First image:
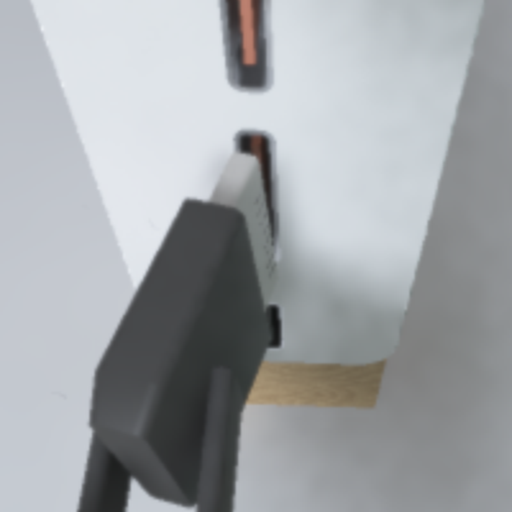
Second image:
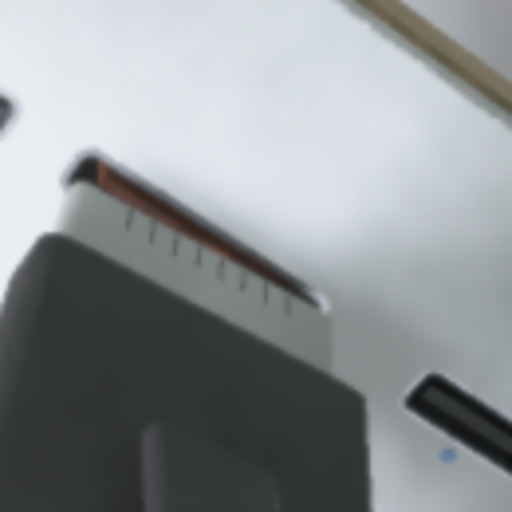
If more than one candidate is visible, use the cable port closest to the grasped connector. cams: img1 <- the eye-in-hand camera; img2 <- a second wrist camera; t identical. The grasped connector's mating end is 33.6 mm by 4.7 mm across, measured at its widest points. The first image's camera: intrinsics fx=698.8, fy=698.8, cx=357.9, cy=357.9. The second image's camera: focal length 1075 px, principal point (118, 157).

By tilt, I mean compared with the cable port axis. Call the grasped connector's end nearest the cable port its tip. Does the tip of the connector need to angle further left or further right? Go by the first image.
Further left
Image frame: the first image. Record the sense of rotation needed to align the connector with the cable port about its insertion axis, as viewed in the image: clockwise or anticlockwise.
clockwise
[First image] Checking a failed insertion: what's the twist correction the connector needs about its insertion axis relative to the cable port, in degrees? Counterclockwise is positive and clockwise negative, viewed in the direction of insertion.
-4.4°
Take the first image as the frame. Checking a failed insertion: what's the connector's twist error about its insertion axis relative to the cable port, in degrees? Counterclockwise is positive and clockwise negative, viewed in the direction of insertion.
4.4°
